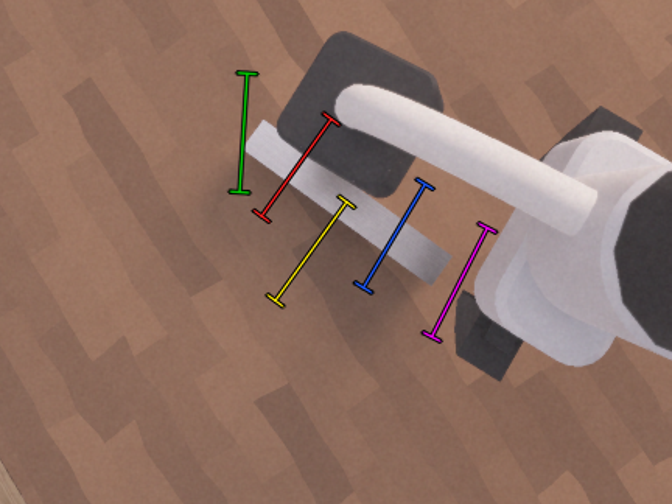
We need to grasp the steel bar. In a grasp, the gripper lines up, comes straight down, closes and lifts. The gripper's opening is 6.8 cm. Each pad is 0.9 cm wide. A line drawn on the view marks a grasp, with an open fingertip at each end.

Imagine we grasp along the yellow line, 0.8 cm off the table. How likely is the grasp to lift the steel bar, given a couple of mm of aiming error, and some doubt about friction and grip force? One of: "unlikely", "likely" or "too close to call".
unlikely
